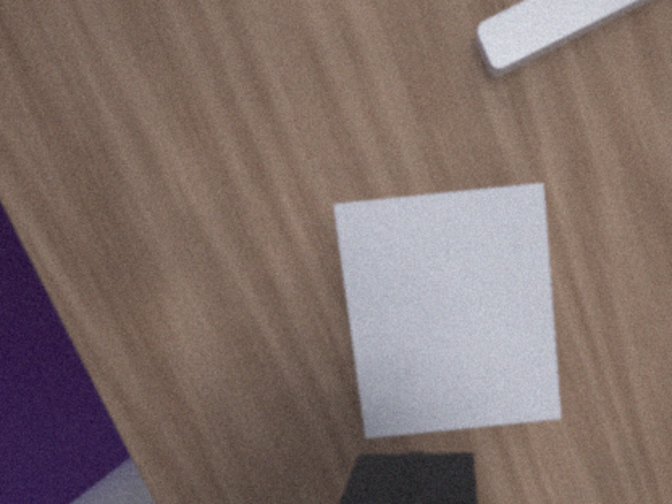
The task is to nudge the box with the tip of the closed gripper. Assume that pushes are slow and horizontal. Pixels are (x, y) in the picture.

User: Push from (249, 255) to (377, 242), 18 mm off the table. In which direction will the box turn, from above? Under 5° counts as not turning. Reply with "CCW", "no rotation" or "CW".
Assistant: CW

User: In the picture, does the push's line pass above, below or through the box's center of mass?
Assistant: Above it

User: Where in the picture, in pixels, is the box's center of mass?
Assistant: (451, 310)
